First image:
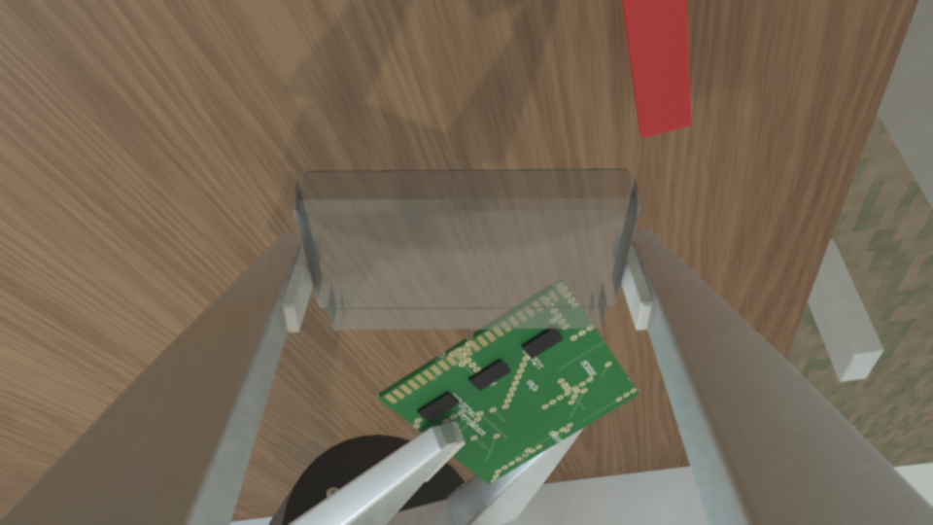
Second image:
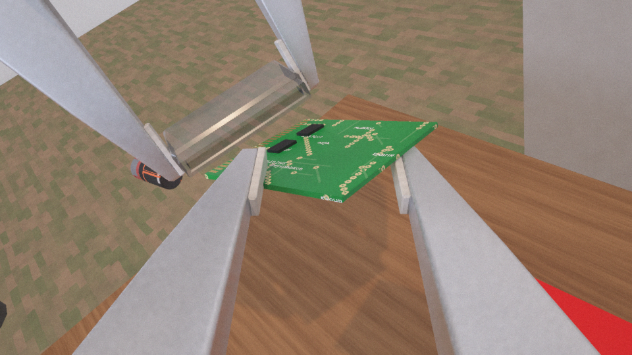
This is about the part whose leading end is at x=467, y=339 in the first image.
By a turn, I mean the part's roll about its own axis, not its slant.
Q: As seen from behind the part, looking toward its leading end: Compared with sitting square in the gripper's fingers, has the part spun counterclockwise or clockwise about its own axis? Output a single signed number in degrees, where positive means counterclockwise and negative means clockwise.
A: 17.4
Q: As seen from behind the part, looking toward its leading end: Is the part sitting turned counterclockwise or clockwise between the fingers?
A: counterclockwise
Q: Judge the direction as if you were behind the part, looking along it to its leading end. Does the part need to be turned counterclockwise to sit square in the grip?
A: no
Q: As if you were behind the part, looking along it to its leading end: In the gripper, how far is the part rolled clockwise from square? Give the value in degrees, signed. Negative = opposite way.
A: -17.4
